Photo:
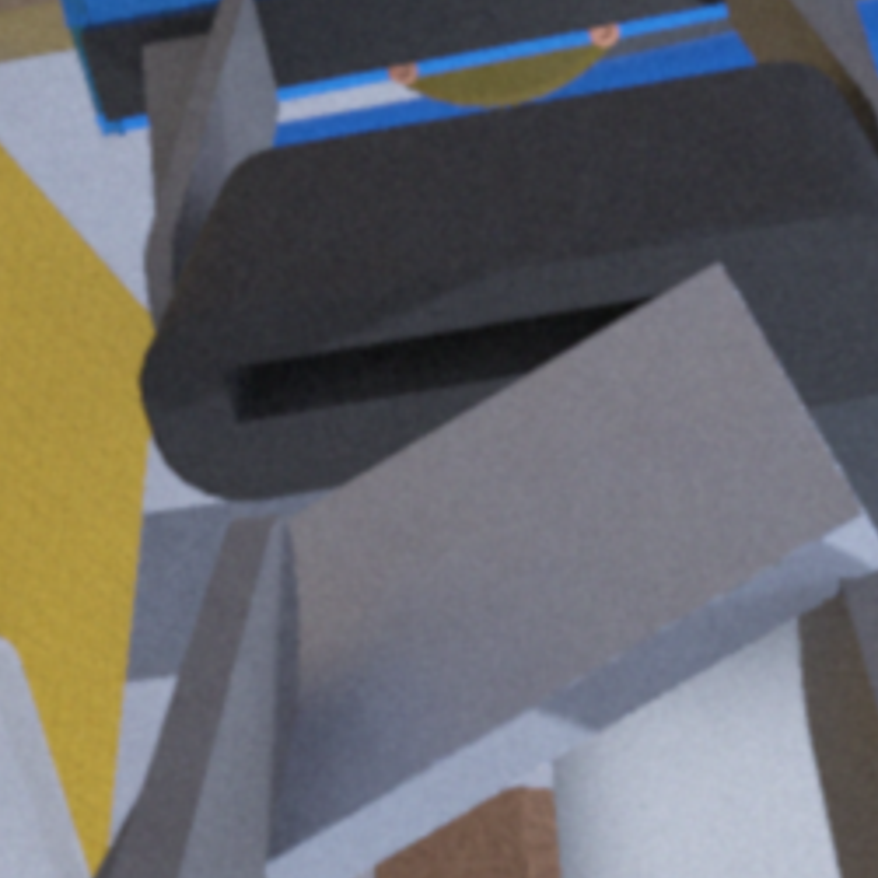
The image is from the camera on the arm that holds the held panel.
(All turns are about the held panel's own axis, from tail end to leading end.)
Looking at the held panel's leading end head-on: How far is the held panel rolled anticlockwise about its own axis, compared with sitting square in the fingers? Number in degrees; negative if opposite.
-30
